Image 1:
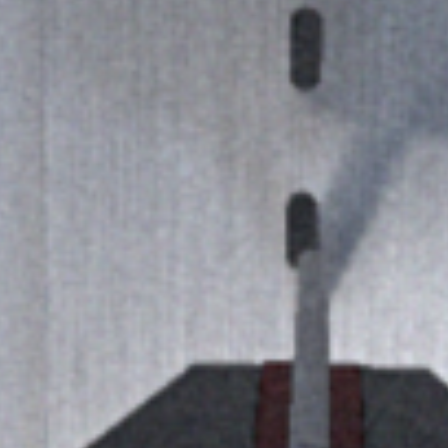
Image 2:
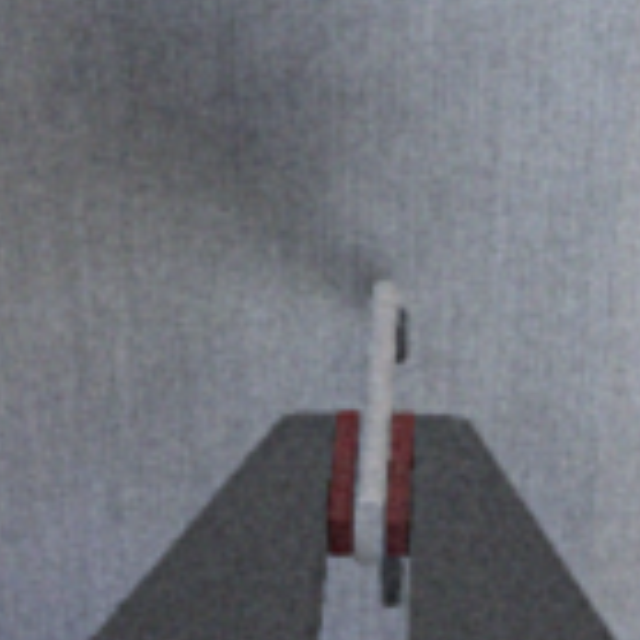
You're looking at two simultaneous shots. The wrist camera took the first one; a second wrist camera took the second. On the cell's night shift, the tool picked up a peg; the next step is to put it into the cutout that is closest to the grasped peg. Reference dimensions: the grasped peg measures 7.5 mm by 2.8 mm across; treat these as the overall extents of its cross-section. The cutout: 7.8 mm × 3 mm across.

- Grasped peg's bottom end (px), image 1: (312, 288)
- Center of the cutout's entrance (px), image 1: (302, 231)
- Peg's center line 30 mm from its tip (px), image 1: (309, 414)
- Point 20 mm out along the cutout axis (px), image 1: (253, 296)
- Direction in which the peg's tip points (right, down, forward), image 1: [0.00, -0.21, 0.98]
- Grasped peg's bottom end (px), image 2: (384, 311)
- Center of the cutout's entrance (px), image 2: (394, 335)
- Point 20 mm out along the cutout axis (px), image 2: (425, 425)
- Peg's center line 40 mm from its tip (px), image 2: (370, 508)
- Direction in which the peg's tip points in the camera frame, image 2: [0.00, -0.51, 0.86]
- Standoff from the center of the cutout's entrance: 2.6 mm
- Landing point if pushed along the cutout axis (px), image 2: (381, 300)
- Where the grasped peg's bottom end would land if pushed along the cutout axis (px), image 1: (317, 280)
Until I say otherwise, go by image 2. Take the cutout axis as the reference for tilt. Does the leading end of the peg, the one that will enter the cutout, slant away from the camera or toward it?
away
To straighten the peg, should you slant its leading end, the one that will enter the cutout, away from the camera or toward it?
toward
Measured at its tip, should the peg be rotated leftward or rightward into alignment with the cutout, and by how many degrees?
Leftward, 10°
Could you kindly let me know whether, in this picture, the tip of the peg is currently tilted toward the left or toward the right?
The tip is tilted toward the right.
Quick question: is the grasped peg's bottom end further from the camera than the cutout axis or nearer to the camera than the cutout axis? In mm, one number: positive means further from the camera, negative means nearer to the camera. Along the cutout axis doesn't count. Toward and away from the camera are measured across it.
-4.8
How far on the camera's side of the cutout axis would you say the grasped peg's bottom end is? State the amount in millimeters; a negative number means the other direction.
4.8
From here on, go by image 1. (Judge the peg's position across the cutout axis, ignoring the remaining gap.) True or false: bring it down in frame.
False
